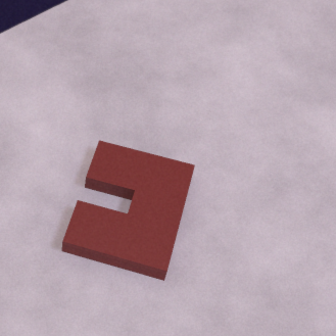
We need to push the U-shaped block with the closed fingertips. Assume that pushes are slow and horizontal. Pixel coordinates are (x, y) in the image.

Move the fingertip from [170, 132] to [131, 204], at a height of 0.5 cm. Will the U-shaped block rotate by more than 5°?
No
